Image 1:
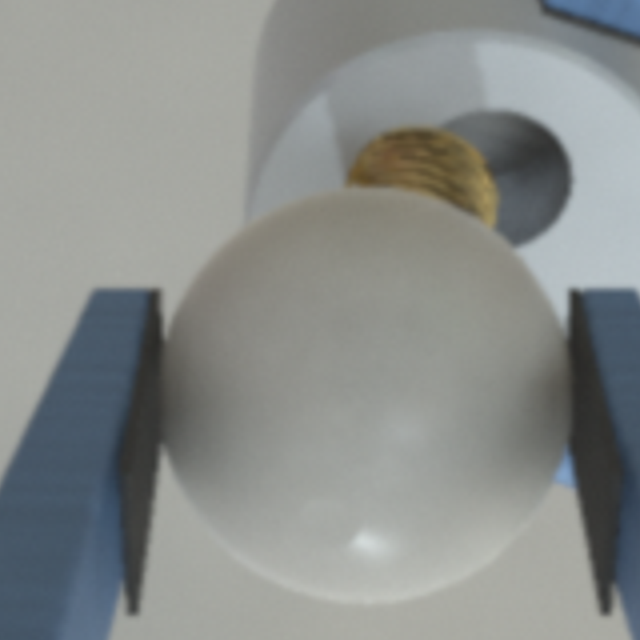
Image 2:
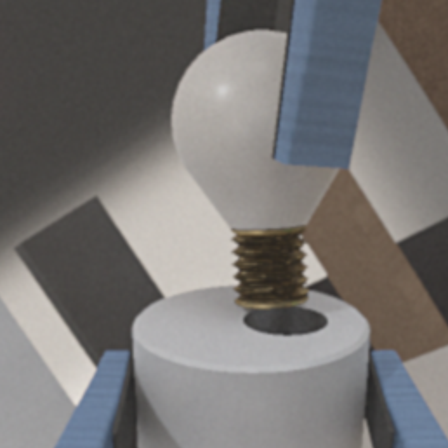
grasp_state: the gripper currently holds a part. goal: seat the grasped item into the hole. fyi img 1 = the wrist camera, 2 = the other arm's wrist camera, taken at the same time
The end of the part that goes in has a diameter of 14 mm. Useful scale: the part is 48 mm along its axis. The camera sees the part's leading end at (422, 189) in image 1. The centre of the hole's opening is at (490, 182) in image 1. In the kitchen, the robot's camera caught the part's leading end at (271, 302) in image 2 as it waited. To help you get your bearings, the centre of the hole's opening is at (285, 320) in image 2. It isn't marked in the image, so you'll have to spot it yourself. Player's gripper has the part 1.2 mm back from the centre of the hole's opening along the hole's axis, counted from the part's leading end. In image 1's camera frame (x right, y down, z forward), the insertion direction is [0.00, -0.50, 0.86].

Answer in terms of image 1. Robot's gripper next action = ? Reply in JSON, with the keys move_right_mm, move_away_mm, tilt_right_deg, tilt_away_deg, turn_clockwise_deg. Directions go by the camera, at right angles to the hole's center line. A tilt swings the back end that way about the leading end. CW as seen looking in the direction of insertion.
{"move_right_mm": 6.2, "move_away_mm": 0.7, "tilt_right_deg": 10, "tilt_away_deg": 2, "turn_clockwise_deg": 0}
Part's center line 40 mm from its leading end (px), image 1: (349, 453)
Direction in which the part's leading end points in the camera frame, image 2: [0.06, 0.98, 0.17]
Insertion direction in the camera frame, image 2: [0.00, 0.95, 0.32]
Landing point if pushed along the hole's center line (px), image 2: (271, 308)
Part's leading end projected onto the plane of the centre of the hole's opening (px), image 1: (422, 182)
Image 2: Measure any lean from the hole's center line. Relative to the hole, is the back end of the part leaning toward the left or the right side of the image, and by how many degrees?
Toward the left side, 4 degrees
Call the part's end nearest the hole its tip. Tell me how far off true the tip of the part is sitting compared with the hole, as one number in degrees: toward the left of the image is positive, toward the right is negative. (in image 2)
-4°
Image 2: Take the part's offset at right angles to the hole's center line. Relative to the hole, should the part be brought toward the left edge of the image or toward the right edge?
It should be brought toward the right edge.
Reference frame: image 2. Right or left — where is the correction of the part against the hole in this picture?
Right
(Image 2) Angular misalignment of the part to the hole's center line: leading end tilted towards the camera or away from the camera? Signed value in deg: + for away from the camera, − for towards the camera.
-9
